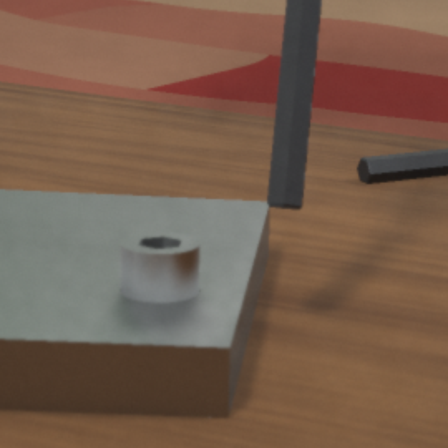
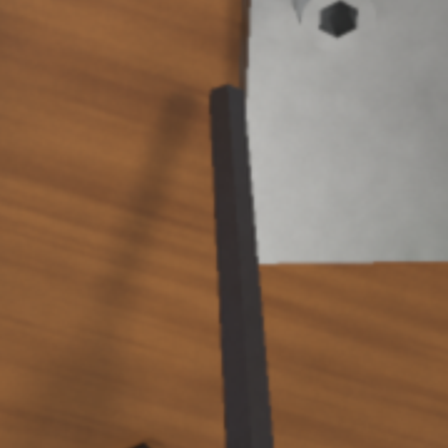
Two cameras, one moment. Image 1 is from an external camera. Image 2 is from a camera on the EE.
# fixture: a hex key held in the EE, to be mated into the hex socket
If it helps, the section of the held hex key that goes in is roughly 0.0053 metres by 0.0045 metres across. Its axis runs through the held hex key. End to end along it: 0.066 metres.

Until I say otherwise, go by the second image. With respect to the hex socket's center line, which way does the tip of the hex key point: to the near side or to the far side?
near side
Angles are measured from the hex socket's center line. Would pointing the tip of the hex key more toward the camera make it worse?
Yes
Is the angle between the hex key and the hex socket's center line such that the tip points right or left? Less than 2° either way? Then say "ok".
right
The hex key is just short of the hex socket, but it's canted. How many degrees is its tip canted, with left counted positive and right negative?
-9°
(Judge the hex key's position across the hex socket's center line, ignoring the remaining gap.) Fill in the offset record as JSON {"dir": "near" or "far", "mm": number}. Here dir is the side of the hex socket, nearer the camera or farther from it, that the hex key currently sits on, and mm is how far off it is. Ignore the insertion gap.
{"dir": "far", "mm": 4.3}
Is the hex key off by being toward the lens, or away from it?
Away from the lens, 4.3 mm.
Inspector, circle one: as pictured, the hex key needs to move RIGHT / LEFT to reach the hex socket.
Right
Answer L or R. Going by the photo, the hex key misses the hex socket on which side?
L
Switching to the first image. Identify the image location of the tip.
(284, 207)
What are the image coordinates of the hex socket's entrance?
(160, 242)
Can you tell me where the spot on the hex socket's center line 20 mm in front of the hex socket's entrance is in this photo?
(161, 85)
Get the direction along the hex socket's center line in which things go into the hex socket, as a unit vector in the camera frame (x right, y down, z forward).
[-0.06, 0.96, 0.28]
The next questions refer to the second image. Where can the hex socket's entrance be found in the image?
(338, 19)
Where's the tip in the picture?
(226, 94)
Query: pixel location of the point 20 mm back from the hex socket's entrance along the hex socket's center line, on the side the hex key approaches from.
(378, 104)
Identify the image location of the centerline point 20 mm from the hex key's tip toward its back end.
(235, 232)
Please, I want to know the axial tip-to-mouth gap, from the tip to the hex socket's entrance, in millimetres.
2.7 mm
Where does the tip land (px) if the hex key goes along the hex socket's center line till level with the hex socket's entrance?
(224, 83)
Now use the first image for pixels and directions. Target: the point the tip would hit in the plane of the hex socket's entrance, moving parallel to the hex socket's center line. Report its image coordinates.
(283, 227)
